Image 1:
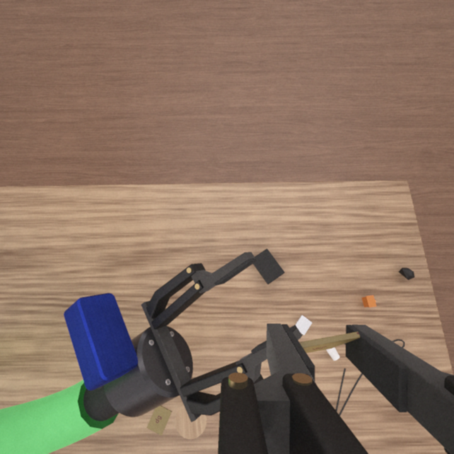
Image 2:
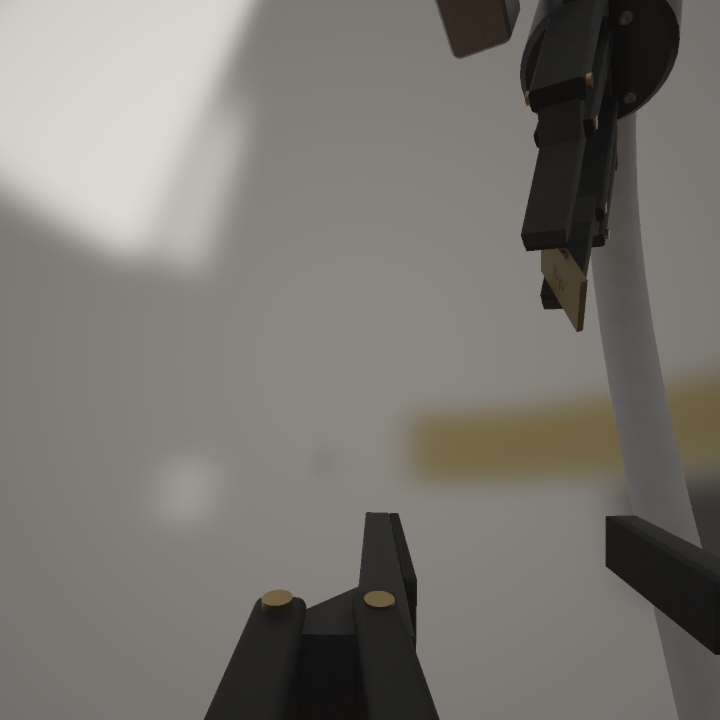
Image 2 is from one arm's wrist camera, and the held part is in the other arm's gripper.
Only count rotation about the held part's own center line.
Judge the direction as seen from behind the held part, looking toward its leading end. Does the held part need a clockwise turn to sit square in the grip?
Yes

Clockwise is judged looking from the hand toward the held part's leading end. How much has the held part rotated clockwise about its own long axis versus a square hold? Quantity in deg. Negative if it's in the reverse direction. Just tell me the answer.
-10

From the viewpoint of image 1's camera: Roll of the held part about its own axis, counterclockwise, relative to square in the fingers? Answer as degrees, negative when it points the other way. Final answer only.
10
